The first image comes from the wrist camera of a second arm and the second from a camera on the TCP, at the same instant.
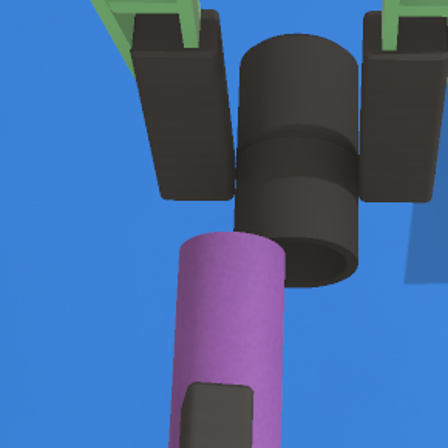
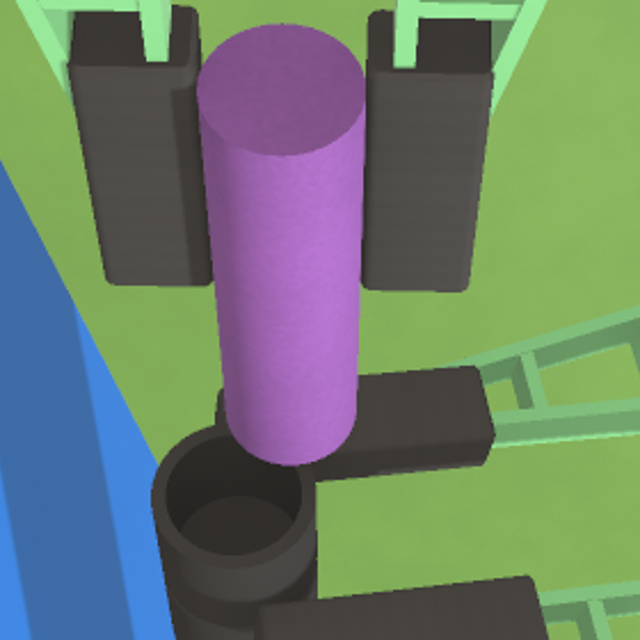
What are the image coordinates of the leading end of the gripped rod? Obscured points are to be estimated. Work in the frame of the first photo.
[232, 254]

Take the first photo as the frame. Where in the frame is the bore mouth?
[295, 263]

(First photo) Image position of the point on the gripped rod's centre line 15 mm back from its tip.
[228, 356]

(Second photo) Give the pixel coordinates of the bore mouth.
[233, 494]

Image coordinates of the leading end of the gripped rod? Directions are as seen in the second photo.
[291, 407]

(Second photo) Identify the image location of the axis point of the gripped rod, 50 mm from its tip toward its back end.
[282, 117]

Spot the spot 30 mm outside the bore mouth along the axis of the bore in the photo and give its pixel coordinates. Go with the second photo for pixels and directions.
[220, 347]

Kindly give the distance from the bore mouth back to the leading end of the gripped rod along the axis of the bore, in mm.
2 mm

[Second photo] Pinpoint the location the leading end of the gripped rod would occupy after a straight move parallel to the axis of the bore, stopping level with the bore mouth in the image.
[291, 417]

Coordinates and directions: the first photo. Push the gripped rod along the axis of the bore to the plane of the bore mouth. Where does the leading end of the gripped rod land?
[232, 240]

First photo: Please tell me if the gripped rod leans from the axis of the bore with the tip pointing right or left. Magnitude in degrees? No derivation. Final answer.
0°

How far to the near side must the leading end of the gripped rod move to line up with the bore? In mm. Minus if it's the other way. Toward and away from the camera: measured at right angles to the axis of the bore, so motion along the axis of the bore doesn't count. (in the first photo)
-7

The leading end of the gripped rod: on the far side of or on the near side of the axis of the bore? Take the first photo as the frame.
Near side
